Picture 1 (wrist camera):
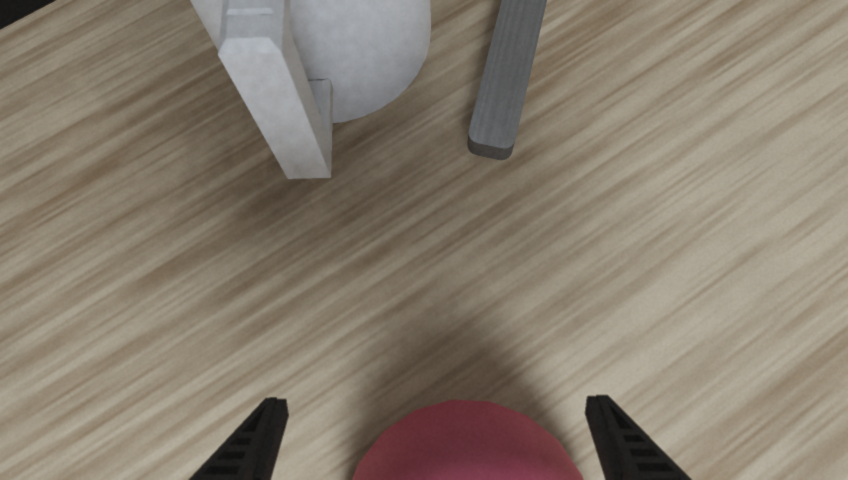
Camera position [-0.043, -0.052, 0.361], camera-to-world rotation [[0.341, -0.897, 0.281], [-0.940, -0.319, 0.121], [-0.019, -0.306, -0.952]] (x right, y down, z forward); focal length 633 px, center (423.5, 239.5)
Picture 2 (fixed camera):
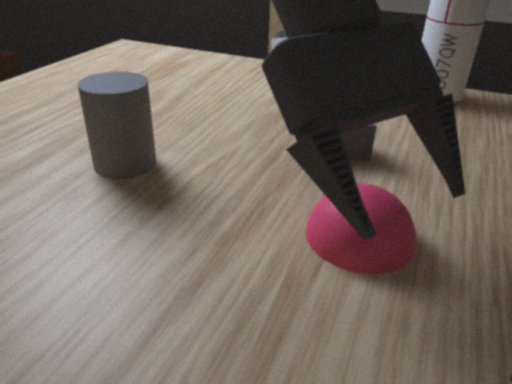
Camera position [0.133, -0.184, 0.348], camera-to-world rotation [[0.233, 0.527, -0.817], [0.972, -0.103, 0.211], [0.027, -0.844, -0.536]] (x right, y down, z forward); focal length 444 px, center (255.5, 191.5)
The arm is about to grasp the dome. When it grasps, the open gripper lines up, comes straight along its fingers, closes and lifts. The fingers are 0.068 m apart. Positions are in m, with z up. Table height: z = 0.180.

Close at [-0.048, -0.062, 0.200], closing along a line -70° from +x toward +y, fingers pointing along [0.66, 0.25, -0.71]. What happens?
It slips out of the fingers as they lift.
